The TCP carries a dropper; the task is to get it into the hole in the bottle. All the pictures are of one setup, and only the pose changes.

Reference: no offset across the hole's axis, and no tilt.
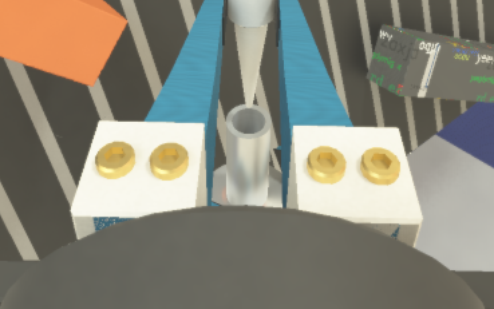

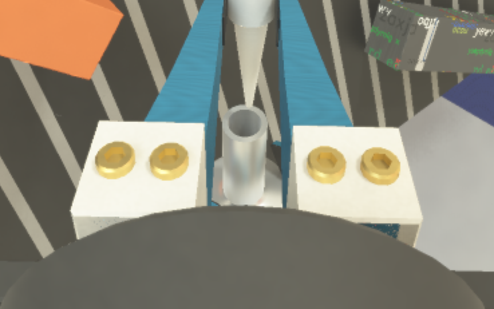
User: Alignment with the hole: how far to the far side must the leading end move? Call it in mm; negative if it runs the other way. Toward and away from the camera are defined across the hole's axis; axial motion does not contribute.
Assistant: -1.0
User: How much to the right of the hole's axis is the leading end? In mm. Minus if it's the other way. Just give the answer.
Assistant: 1.2
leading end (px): [249, 105]

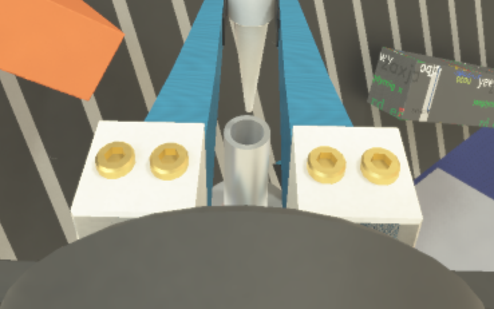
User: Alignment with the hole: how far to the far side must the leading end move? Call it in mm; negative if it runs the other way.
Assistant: -1.8
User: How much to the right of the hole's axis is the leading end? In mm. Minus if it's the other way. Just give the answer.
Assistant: 0.4
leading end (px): [249, 109]

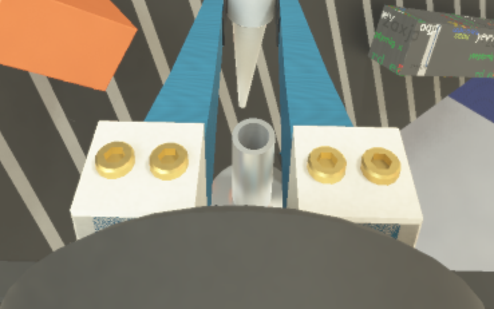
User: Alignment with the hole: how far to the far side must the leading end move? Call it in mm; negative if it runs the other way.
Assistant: 3.2
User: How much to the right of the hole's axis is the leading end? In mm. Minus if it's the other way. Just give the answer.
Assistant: -4.0
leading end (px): [242, 105]

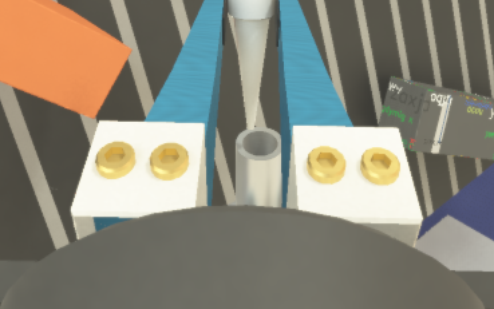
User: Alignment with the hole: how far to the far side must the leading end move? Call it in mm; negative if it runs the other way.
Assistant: 2.5
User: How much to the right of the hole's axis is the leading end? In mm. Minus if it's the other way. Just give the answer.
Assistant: -2.8
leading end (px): [250, 128]

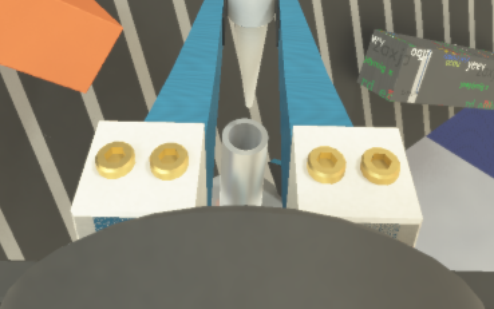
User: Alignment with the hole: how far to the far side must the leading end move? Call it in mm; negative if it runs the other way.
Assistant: -4.2
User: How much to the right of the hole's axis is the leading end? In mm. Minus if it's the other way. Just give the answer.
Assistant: 0.5
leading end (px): [249, 105]

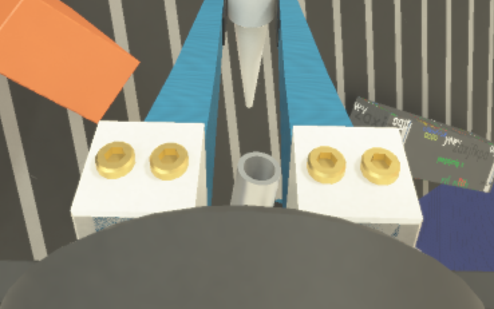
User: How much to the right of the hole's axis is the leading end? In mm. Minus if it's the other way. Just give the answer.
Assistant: -7.2
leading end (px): [249, 105]

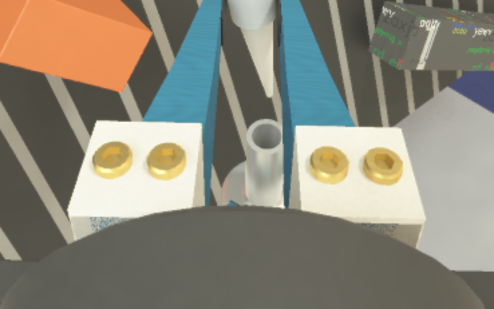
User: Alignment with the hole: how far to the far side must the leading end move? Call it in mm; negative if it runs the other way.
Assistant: 5.2
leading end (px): [269, 94]
